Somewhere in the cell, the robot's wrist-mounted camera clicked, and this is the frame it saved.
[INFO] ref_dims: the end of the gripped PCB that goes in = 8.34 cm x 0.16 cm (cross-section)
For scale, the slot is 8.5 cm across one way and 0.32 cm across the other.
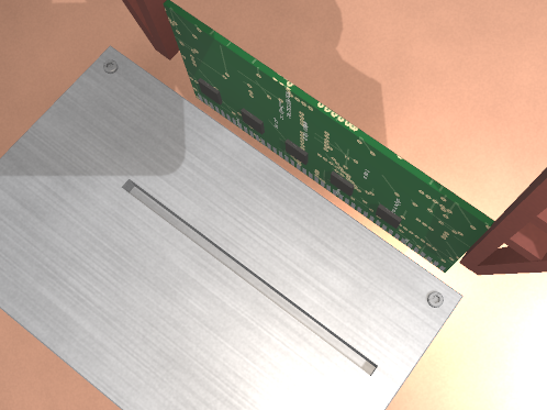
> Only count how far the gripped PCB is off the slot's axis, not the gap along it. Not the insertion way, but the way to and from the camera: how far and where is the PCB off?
21.1 mm too far from the camera

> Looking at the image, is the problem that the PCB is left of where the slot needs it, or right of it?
It's right of it.
